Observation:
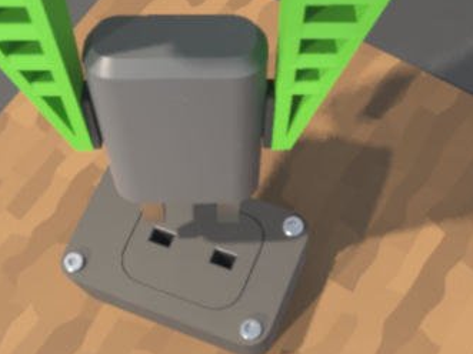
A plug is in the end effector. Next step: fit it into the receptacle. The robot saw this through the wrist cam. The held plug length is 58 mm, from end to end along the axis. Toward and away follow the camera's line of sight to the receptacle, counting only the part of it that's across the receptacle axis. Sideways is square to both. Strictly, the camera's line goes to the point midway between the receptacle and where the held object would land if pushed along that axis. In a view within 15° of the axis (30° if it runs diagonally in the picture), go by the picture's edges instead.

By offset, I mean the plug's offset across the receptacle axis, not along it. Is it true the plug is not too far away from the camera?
No

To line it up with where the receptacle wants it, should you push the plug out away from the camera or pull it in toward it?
Pull in

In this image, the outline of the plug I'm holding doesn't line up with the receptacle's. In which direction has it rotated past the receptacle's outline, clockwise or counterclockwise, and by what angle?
Counterclockwise, 24°.

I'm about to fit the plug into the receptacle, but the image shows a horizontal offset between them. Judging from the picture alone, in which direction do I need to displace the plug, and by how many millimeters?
Left, 3.4 mm.

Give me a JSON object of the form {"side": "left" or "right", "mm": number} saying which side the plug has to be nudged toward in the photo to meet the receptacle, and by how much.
{"side": "left", "mm": 3.4}

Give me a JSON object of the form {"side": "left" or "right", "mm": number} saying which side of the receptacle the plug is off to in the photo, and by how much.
{"side": "right", "mm": 3.4}

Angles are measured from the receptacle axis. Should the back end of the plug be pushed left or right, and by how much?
Left, 10°

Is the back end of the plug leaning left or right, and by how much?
Right, 10°

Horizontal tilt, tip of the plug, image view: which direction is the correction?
Right

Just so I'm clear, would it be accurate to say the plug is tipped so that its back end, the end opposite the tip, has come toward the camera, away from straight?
No

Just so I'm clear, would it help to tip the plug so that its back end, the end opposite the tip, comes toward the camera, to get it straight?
Yes
